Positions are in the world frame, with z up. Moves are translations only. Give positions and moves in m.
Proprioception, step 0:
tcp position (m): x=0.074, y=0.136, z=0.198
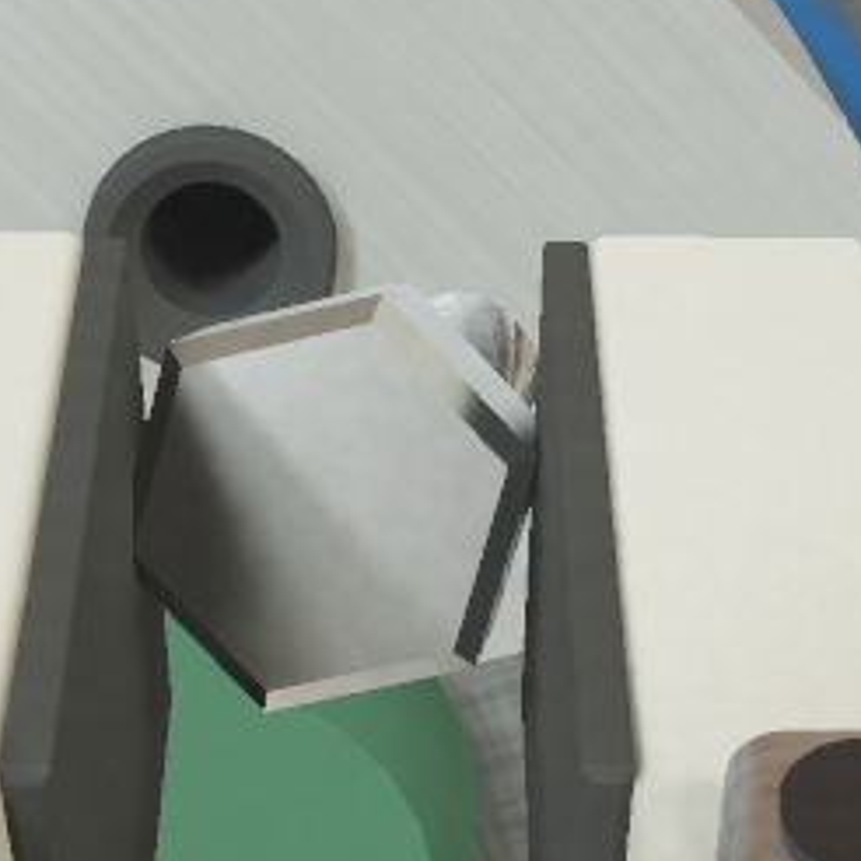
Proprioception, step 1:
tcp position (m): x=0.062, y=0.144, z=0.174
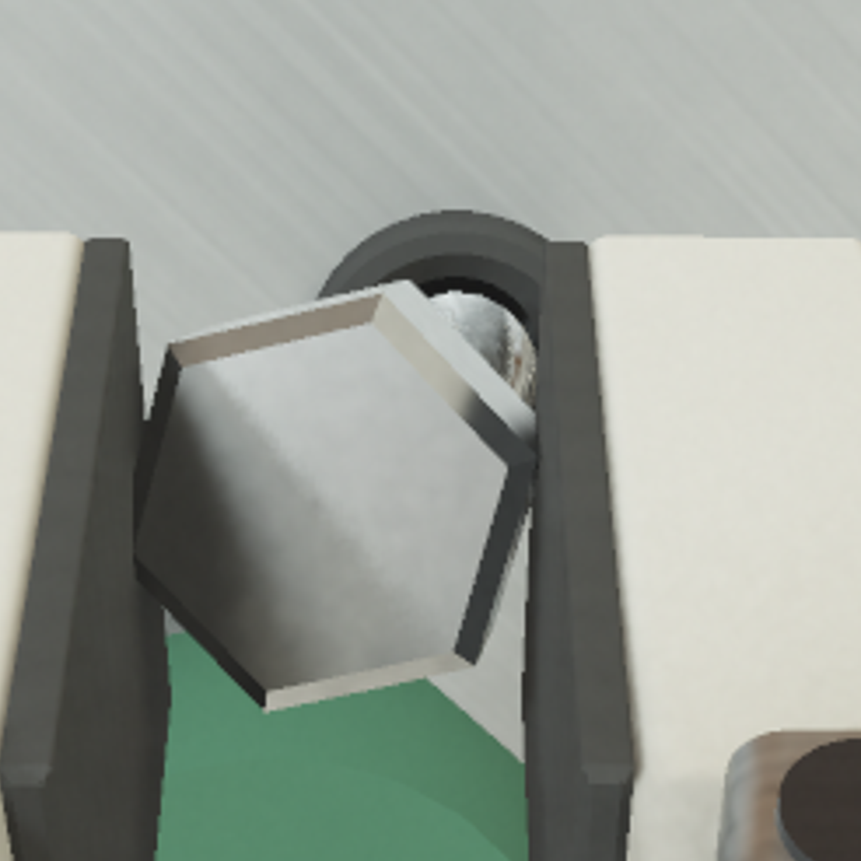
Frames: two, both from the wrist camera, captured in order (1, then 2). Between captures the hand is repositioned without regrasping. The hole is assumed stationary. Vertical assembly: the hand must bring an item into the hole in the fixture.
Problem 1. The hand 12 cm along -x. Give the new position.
x=-0.058, y=0.144, z=0.174
